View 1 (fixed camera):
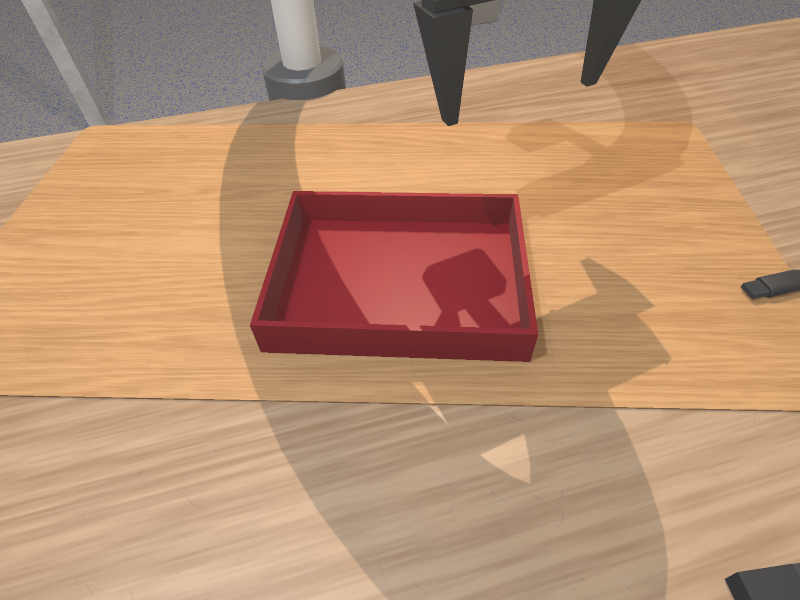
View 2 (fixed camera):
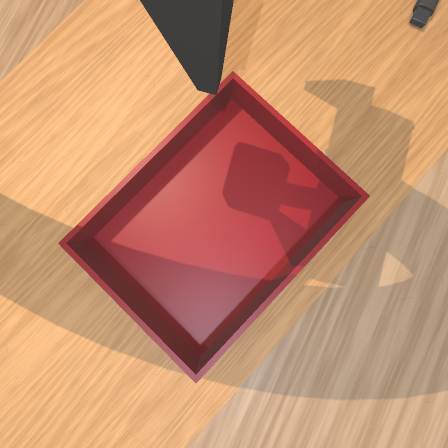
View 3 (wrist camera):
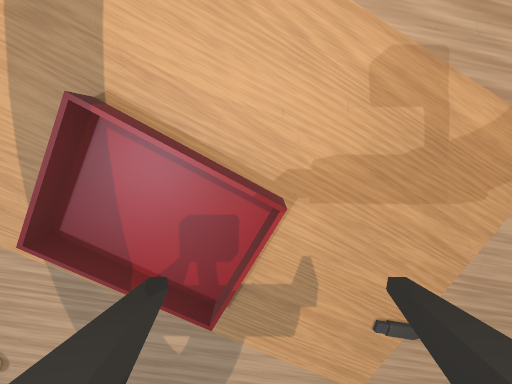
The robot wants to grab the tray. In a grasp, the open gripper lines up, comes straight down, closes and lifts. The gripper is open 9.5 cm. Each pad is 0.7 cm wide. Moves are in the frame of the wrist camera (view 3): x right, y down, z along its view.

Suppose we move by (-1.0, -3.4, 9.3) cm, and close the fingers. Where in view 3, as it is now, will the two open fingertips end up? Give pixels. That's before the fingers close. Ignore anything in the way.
(198, 197) and (311, 197)

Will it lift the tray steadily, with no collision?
Yes.

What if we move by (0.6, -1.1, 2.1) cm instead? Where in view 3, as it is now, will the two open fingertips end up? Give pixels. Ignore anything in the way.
(194, 246) and (375, 246)
